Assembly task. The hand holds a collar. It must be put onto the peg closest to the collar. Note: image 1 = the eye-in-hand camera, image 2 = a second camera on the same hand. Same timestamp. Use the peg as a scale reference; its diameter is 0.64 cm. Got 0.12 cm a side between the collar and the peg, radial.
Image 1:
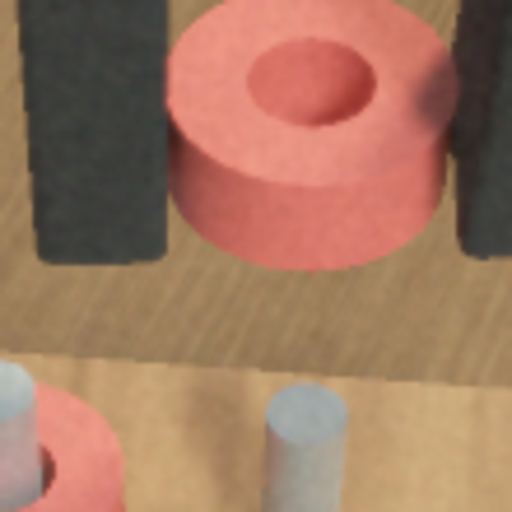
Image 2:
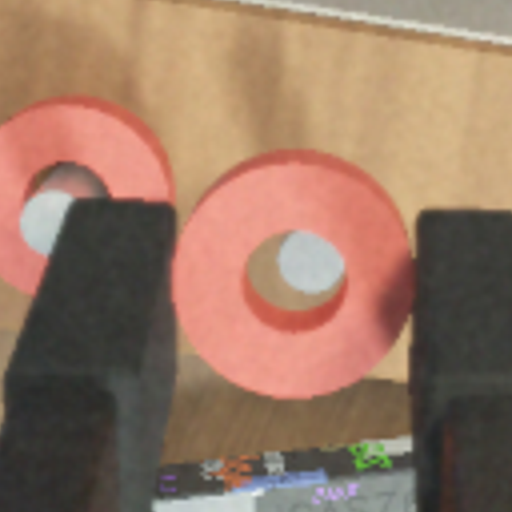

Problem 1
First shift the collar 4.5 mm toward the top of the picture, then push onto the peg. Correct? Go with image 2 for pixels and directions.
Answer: Not yet. That move goes the wrong way. Move the collar 4.5 mm toward the bottom of the picture. Then push it straight on.
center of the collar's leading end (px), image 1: (305, 172)
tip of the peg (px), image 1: (307, 414)
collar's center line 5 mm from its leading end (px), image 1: (309, 112)
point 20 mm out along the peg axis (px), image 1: (324, 204)
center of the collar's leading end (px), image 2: (296, 261)
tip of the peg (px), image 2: (311, 260)
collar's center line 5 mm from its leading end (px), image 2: (295, 275)
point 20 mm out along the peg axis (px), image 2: (307, 314)
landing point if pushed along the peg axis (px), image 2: (301, 215)
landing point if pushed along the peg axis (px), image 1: (291, 372)
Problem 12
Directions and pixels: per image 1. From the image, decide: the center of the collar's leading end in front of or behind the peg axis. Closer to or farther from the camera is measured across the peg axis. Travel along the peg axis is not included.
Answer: behind
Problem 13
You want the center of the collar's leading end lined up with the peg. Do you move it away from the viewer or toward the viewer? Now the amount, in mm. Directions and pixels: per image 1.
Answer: 4.3 mm toward
